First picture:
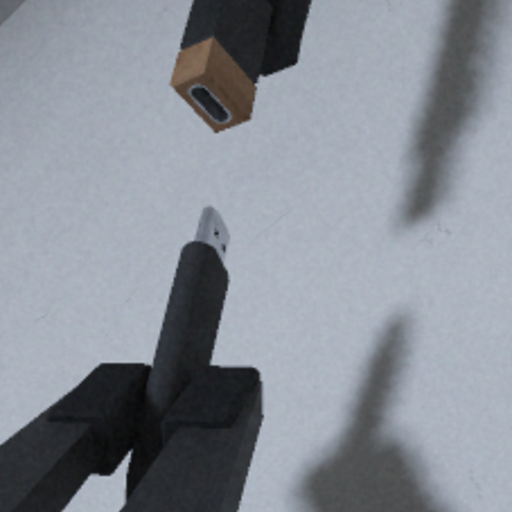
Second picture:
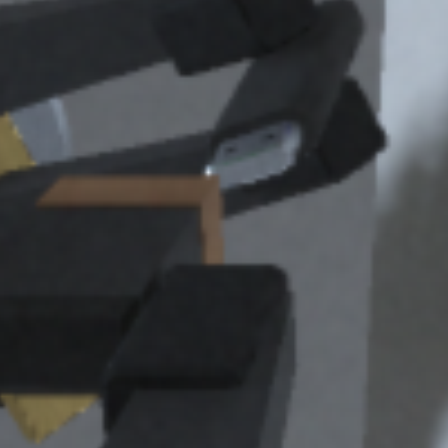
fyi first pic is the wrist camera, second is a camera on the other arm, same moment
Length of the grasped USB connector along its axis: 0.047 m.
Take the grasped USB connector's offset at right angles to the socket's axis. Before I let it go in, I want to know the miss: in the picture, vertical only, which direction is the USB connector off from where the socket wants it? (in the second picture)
Down

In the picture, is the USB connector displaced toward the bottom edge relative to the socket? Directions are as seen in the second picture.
Yes

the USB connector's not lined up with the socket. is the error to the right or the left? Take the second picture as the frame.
to the right

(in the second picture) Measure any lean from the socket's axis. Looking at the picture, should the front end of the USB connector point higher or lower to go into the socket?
higher

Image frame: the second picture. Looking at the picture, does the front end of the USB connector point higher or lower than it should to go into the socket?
lower

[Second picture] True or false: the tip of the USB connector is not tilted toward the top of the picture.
True
